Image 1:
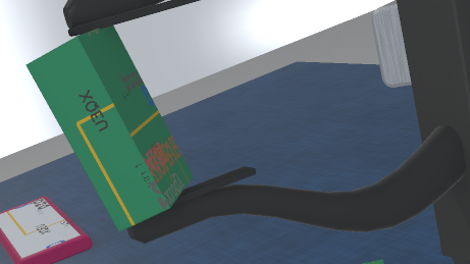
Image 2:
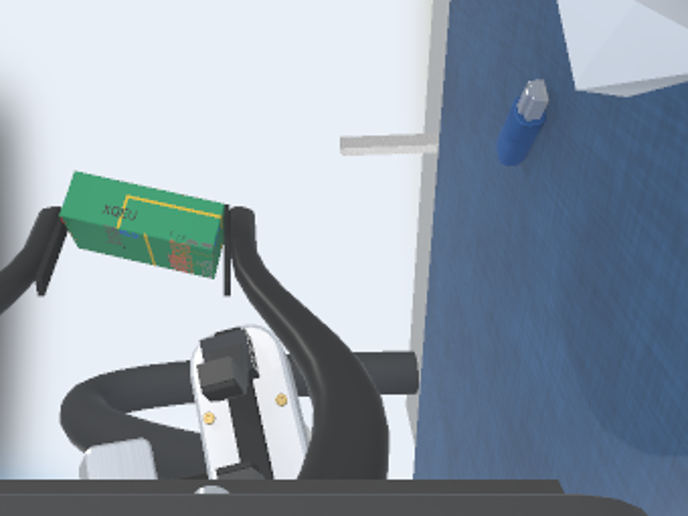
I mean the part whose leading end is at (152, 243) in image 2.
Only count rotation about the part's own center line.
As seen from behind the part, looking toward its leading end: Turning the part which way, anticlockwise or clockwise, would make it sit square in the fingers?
anticlockwise
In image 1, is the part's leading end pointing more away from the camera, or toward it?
toward
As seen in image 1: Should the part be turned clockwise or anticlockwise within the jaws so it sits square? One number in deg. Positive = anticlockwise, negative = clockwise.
-13
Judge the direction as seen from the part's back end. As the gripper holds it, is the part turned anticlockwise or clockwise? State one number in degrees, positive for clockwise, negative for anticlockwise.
13
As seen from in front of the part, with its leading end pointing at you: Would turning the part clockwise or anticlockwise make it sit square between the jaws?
clockwise
